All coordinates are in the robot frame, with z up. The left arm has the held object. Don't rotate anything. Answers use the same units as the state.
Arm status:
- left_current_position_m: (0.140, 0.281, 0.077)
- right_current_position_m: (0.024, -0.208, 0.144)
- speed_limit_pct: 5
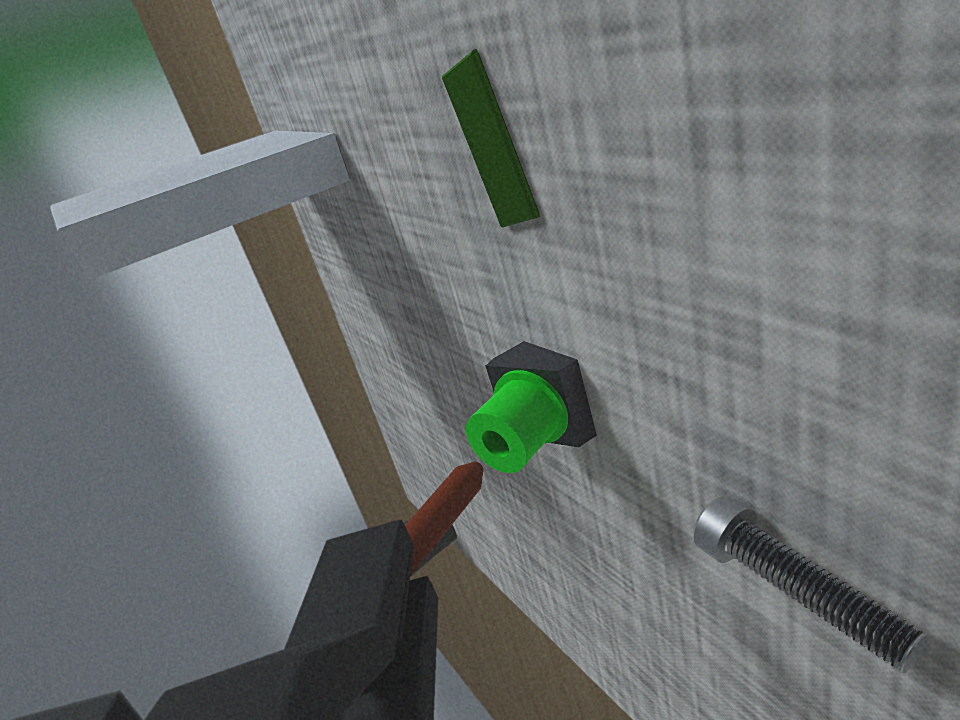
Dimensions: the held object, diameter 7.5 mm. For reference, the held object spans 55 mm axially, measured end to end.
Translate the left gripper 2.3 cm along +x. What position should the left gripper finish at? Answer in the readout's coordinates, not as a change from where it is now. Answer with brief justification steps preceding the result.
Now at (0.140, 0.281, 0.077)
Move by (0.023, 0.000, 0.000)
x: 0.140 + 0.023 = 0.163
y: 0.281 + 0.000 = 0.281
z: 0.077 + 0.000 = 0.077
=> (0.163, 0.281, 0.077)
